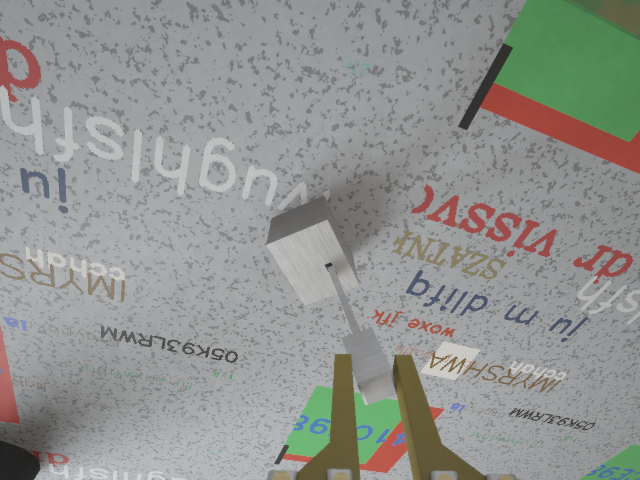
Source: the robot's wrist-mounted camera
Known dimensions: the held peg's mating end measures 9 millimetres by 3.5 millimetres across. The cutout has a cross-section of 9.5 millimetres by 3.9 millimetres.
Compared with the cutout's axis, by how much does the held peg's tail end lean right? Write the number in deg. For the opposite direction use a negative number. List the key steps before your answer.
Tip at (332, 273)
50 mm back along its center line: (358, 338)
If it were straight, that would be at (341, 345)
The difference has a component of 18.1 px right
At about 2.43 px/mm, that's 18.1 / 2.43 = 7.4 mm
Its tail end leans asin(7.4 / 50) = 9° that way, so its tip points left
Final answer: 9

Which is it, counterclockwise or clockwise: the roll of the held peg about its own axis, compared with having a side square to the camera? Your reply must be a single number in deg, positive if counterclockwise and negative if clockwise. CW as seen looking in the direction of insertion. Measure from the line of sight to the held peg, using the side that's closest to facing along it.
-2

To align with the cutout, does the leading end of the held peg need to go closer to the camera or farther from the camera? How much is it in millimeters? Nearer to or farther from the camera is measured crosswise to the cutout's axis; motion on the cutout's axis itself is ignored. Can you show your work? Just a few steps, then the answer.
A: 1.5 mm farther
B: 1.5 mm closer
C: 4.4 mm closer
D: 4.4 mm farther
Tip at (332, 273), cutout at (331, 269)
Gap along the axis ≈ 1.0 mm
Pushed straight in, it lands at (332, 272)
Its miss has a component of 2.2 px farther from the camera
Scale that way ≈ 1.47 px/mm
Offset = 2.2 / 1.47 = 1.5 mm
Final answer: B

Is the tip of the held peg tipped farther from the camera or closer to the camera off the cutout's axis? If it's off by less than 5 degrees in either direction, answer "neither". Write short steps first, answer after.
If it were straight, the held peg would be seen about 37° from end-on
It's seen about 35° from end-on
Its tail end leans 37 - 35 = 2° closer to the camera, so its tip points farther from the camera
Final answer: neither

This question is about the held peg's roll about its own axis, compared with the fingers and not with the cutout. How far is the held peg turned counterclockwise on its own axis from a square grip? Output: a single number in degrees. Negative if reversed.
16
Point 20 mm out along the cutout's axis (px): (333, 293)
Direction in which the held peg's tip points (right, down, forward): [-0.18, -0.45, 0.88]
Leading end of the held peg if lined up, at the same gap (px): (331, 270)
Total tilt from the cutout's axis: 9 degrees
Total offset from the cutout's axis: 1.6 mm
